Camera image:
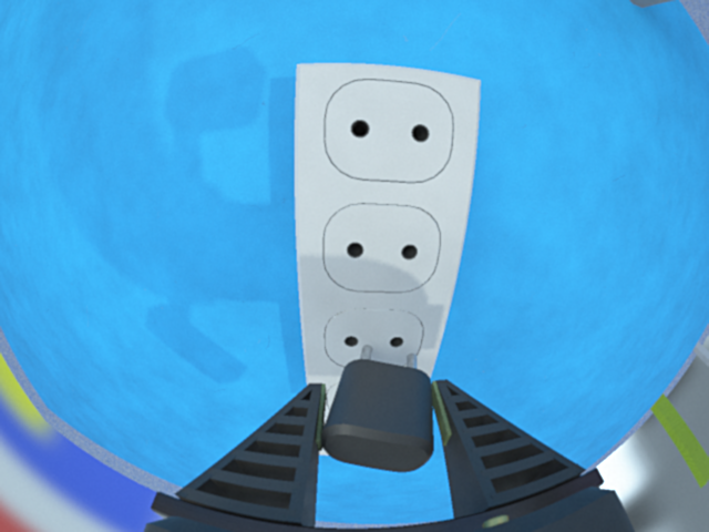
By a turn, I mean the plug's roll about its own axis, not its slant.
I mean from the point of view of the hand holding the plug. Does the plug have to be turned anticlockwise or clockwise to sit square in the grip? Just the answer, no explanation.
Anticlockwise
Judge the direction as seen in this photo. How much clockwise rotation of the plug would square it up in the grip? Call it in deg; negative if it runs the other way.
-8
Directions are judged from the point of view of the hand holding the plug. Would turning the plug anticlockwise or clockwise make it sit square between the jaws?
Anticlockwise
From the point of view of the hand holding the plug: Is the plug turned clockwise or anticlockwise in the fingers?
Clockwise
